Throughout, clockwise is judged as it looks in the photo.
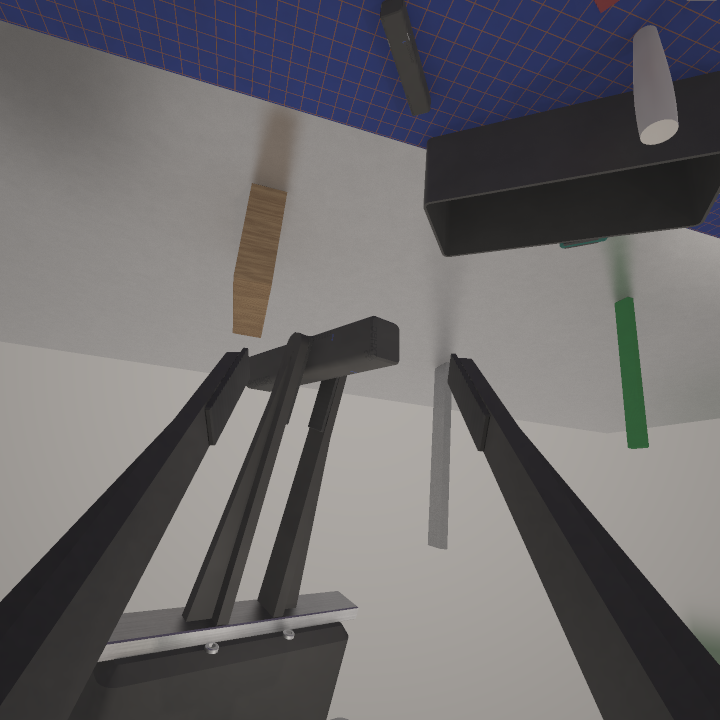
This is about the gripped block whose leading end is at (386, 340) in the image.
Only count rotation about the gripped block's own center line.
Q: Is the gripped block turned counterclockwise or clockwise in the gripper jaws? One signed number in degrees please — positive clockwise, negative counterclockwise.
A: -5
